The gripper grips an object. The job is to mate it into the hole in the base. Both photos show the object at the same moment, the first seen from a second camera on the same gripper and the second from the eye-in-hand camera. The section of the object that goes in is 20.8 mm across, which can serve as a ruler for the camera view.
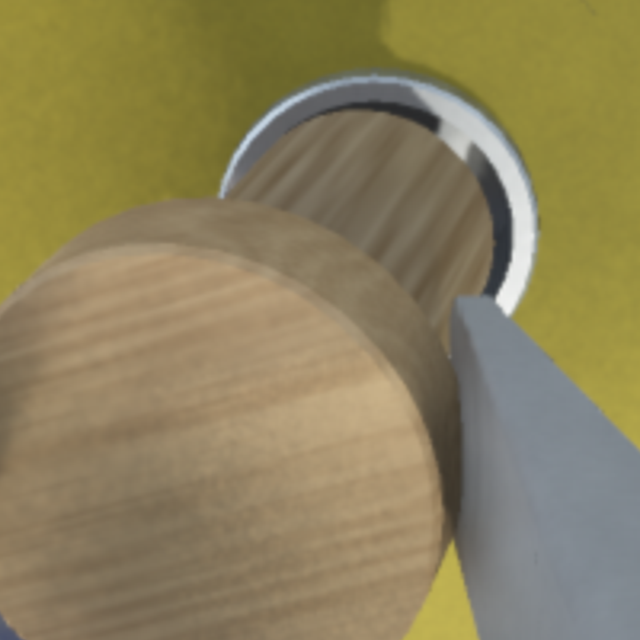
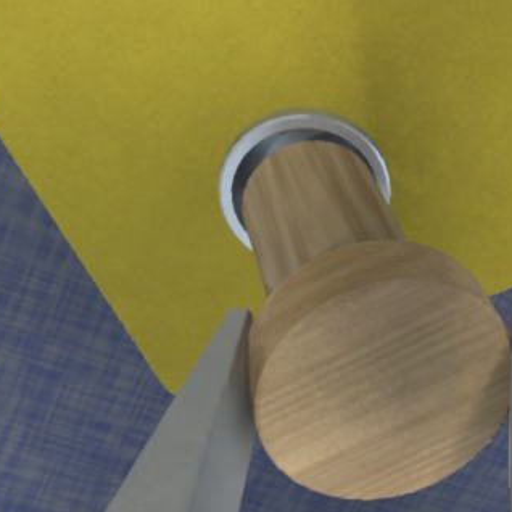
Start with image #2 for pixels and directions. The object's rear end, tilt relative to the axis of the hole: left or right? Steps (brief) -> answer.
Tip at [310, 204]
50 mm back along its center line: [389, 394]
If it were straight, that would be at [322, 405]
The difference has a component of 67.5 px right
At about 8.49 px/mm, that's 67.5 / 8.49 = 8.0 mm
Its rear end leans asin(8.0 / 50) = 9° that way, so its tip points left
=> right
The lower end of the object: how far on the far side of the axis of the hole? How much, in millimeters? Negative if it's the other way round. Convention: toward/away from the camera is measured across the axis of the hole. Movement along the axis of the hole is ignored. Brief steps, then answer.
Image #2: tip at [310, 204], hole at [305, 195]
Image #1: tip at [365, 236], hole at [375, 235]
Let g be the gap along the axis, d the offset away from image #2's camera, and s the offset to the right in image #2
s ≈ 0.7 mm
In image #2 it looks 1.3 mm out along the axis: 0.46 g + 0.89 d = 1.3
In image #1 it looks 0.2 mm out along the axis: 0.31 g - 0.94 d + 0.16 s = 0.2
Solving: g = 1.8 mm, d = 0.5 mm
=> 0.5
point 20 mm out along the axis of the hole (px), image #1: [359, 320]
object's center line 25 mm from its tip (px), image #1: [287, 346]
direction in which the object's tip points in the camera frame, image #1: [0.27, -0.37, 0.89]
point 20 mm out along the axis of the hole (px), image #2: [308, 262]
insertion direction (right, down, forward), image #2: [-0.12, -0.58, 0.81]
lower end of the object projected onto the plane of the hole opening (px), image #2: [310, 198]
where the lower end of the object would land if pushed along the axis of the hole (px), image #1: [366, 229]
